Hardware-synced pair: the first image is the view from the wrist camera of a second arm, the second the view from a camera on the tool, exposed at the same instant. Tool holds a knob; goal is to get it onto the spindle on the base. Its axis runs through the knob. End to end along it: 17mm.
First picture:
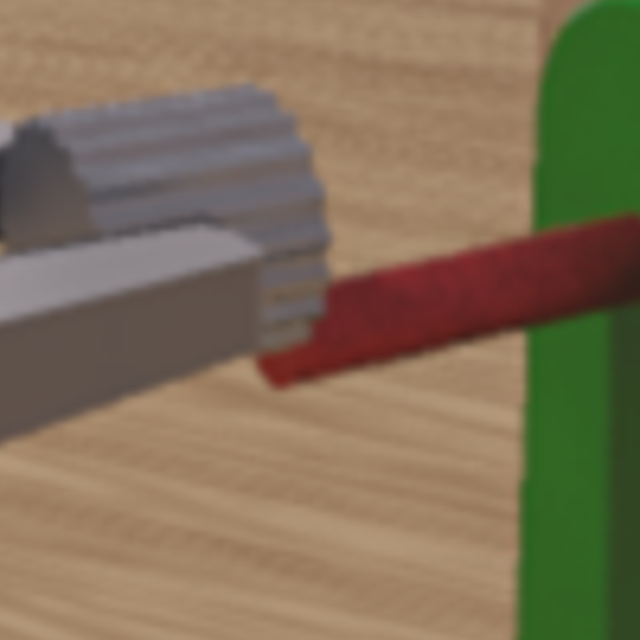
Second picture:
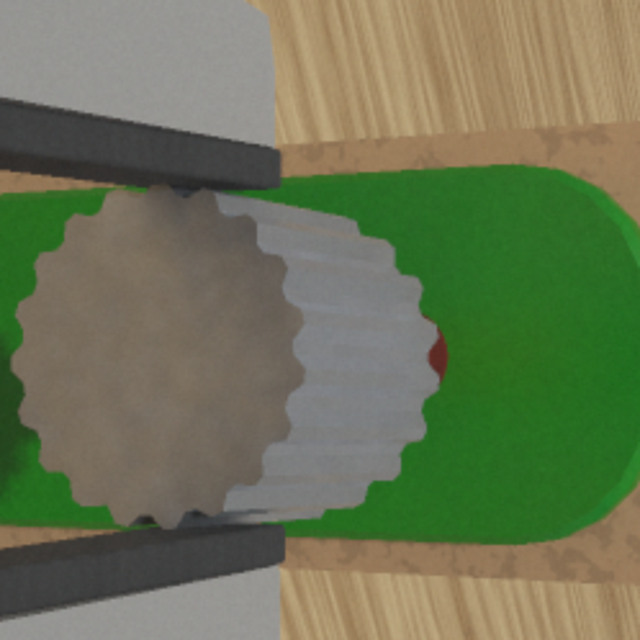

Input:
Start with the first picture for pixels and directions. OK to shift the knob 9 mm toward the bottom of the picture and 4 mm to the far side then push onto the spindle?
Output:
Yes. It's already straight, so go ahead.
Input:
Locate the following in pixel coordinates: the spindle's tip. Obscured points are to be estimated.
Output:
[271, 342]
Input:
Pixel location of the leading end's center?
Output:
[266, 217]
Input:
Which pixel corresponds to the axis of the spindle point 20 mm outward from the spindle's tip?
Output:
[28, 399]
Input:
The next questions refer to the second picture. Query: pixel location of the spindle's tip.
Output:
[169, 359]
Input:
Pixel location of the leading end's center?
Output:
[299, 364]
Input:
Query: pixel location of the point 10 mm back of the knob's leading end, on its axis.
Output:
[217, 359]
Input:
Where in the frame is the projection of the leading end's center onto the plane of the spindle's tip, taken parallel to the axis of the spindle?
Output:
[303, 364]
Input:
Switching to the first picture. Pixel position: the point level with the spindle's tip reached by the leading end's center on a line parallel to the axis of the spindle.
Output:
[272, 216]
